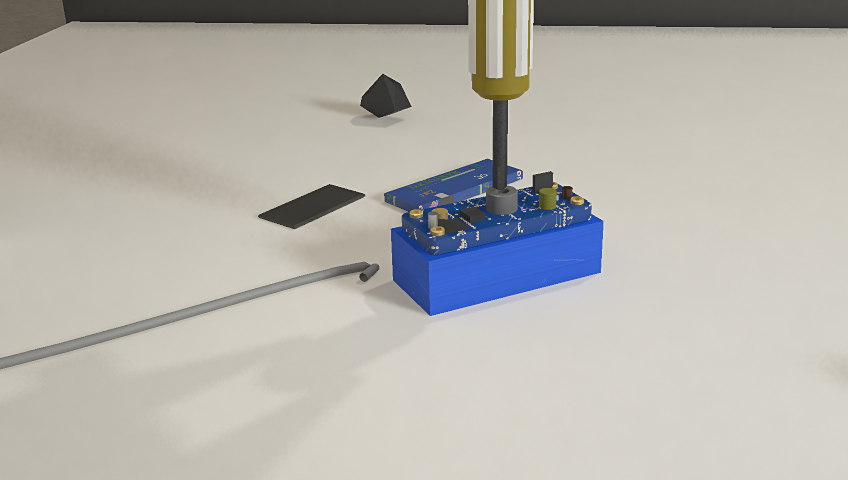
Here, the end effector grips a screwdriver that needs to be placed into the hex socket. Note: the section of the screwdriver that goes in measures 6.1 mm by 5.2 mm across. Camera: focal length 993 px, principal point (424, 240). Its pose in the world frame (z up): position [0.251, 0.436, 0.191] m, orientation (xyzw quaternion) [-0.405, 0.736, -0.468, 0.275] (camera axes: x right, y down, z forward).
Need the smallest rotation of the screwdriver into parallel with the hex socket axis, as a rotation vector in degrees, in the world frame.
[0, 0, 0]

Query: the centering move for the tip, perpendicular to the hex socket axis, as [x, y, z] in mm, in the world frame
[-0.1, -1.0, 0.0]

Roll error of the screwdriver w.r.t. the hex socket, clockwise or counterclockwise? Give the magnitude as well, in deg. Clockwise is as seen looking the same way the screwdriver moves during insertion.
Can't tell exactly from this view: probably between 5 degrees clockwise and 28 degrees counterclockwise. A closer look or another angle would help.

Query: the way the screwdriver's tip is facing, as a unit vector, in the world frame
[0.00, 0.00, -1.00]

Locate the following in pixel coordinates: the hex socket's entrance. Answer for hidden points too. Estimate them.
(501, 190)

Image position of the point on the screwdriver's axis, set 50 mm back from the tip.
(500, 68)

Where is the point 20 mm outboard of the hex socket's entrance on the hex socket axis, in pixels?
(502, 144)

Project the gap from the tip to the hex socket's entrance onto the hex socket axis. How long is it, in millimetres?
1 mm

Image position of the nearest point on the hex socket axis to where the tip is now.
(501, 186)

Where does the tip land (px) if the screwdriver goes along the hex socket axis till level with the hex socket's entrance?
(499, 190)

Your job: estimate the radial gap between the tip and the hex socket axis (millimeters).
1 mm
